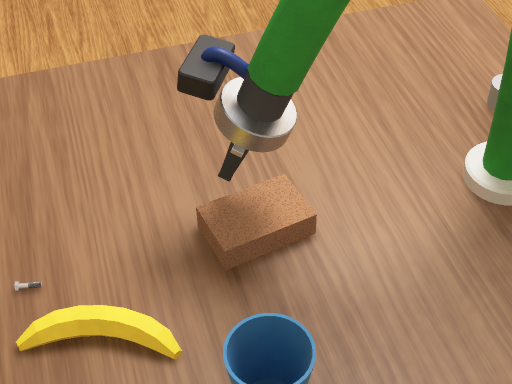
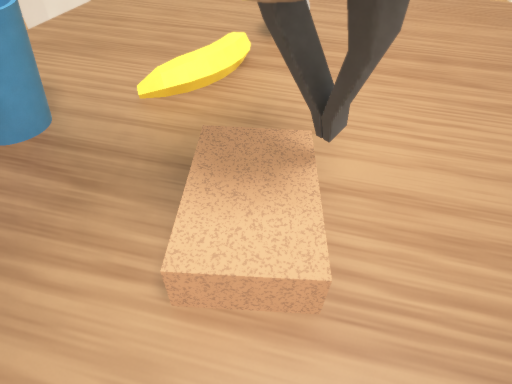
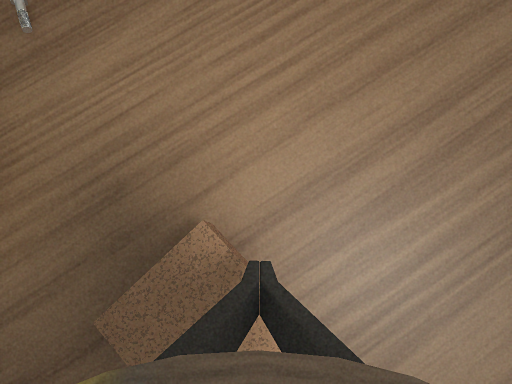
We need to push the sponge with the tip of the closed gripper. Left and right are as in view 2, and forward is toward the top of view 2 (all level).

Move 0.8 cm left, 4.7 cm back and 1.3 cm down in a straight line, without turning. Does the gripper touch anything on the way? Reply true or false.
false
